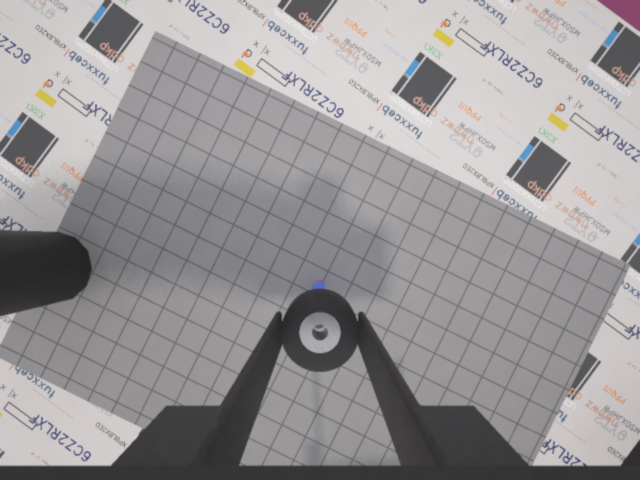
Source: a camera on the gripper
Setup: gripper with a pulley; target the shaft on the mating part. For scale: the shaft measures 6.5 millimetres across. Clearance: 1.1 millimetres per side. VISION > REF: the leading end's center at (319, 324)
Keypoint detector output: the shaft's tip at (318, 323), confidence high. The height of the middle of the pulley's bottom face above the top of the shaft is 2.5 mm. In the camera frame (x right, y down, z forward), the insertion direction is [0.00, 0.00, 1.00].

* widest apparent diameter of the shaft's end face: 11 px
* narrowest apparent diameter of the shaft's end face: 11 px
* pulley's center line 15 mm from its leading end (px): (319, 332)
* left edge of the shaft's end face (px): (313, 323)
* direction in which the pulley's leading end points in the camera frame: [0.00, 0.00, 1.00]
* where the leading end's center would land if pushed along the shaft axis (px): (319, 322)
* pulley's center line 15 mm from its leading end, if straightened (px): (319, 332)

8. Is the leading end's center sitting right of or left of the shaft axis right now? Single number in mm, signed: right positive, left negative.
1.0
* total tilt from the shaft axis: 0.0 degrees
